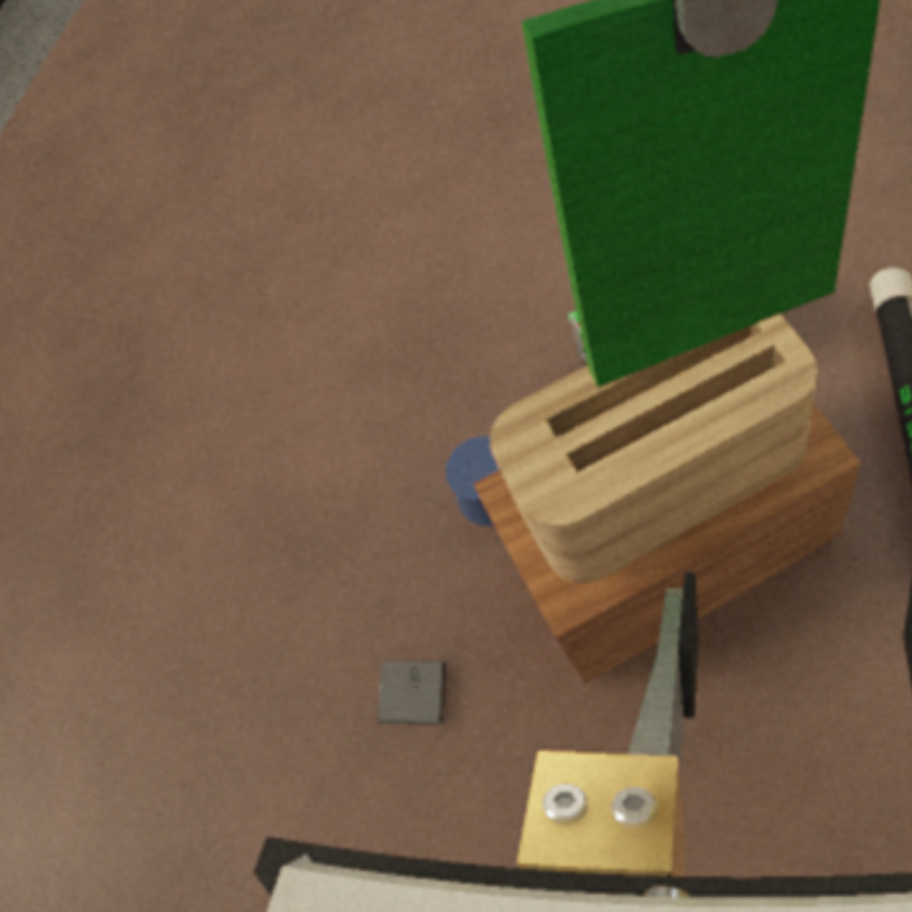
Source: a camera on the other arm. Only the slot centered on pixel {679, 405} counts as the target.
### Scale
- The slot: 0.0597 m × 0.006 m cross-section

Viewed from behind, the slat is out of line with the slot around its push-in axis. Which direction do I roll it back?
Counterclockwise
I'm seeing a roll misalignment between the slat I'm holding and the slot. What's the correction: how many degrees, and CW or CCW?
5° CCW
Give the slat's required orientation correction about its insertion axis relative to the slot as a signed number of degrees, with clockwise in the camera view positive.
-5°
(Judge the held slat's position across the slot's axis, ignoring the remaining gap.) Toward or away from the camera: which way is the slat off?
Away from the camera
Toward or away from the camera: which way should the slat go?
Toward the camera
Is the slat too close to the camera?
No.
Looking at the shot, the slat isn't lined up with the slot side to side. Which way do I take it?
Left
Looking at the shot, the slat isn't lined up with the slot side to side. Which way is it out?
Right
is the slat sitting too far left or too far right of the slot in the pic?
too far right
